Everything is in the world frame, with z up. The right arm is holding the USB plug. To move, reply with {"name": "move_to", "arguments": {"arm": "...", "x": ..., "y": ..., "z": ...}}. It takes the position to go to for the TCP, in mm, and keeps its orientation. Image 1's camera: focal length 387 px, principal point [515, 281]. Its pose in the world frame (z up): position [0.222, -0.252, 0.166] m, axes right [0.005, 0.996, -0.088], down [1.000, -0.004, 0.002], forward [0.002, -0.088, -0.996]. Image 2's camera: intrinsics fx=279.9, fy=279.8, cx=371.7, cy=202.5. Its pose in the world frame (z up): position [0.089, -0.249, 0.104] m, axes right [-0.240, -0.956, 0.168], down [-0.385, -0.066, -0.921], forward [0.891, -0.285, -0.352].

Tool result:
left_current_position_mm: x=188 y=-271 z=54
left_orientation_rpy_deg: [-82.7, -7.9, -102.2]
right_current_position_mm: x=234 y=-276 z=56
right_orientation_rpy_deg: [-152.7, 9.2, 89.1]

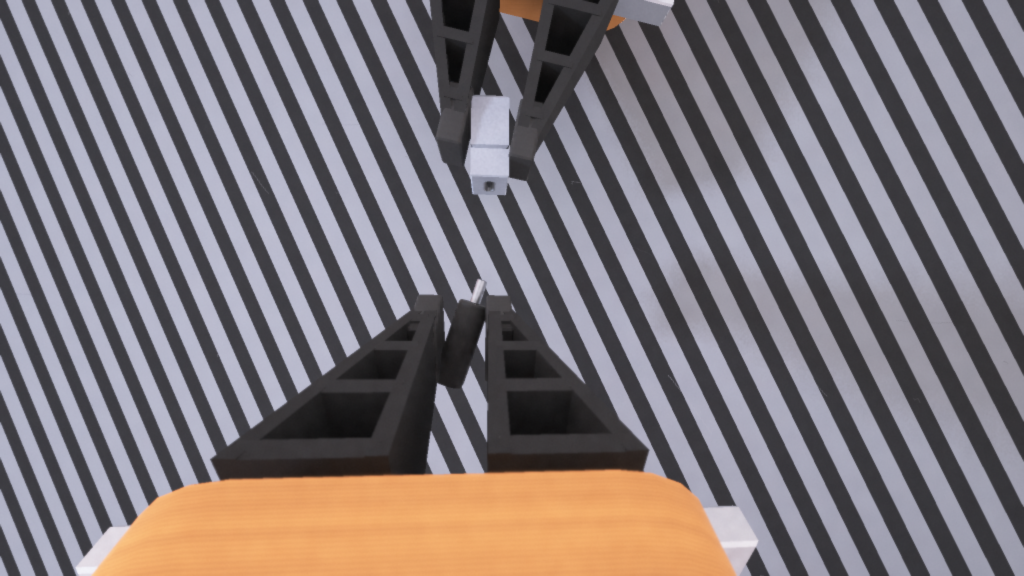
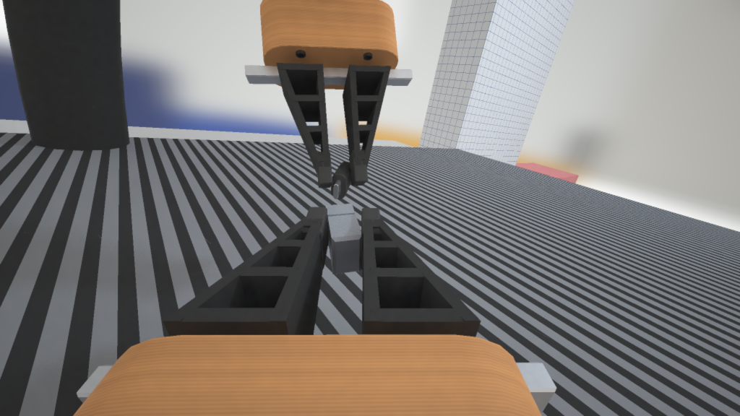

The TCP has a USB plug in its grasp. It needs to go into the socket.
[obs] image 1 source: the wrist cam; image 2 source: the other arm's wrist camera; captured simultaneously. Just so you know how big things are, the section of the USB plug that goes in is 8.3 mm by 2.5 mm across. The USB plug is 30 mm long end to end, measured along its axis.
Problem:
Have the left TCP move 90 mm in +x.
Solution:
{"name": "move_to", "arguments": {"arm": "left", "x": 278, "y": -271, "z": 54}}
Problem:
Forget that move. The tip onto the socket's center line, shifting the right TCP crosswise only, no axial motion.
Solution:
{"name": "move_to", "arguments": {"arm": "right", "x": 234, "y": -274, "z": 56}}
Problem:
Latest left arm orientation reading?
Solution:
[-82.7, -7.9, -102.2]
